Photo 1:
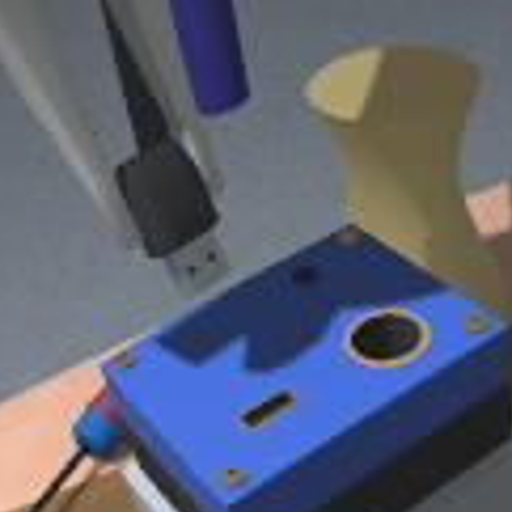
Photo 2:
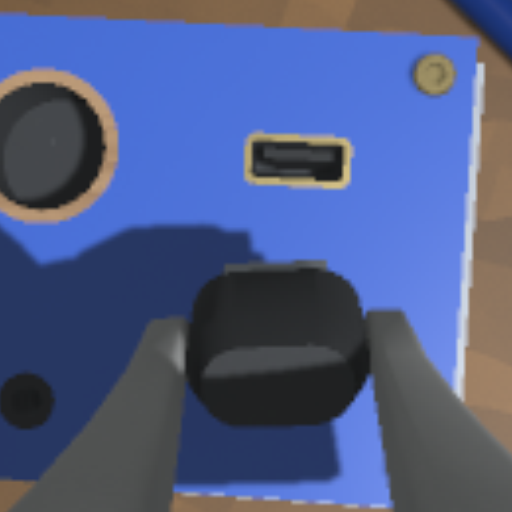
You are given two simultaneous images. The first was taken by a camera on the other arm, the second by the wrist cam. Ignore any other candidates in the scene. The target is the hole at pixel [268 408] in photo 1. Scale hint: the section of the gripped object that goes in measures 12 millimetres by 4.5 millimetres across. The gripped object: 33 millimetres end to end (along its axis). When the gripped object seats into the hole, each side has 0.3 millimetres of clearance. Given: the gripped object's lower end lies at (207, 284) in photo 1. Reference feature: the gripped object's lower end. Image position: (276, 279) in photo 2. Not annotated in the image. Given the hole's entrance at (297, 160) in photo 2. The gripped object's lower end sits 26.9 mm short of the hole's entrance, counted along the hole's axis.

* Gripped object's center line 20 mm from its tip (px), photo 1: (169, 207)
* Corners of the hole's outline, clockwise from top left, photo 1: (240, 417), (284, 390), (296, 400), (251, 428)
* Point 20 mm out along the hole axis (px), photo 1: (251, 344)
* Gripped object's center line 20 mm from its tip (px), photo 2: (277, 338)
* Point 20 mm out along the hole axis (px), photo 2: (293, 139)
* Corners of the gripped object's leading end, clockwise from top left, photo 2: (223, 263), (326, 258), (327, 295), (225, 299)
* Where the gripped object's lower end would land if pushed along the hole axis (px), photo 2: (284, 288)
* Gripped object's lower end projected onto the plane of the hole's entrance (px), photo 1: (231, 371)
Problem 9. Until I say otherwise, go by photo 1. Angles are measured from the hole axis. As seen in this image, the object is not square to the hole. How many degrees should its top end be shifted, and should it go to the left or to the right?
11 degrees, to the right
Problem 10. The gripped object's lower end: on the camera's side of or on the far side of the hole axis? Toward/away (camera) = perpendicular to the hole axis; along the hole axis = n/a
Far side
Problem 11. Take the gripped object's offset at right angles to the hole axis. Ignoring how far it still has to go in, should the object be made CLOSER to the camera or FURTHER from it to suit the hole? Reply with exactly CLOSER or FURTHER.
CLOSER
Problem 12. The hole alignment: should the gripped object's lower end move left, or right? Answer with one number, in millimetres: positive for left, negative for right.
-6.0
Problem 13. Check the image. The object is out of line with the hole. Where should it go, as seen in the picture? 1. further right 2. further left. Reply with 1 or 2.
1
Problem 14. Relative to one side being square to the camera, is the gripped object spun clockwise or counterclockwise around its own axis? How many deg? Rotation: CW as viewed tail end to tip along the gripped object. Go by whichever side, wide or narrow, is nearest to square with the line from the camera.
Can't tell exactly from this view: somewhere between 7 degrees counterclockwise and 35 degrees counterclockwise. A closer look or another angle would help.
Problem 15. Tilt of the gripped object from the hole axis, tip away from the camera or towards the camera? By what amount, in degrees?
17 degrees towards
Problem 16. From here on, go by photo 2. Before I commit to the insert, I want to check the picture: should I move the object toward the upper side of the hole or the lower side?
Move it toward the upper side in the picture.
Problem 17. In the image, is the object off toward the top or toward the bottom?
Bottom
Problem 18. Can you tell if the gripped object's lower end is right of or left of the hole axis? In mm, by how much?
1.8 mm left
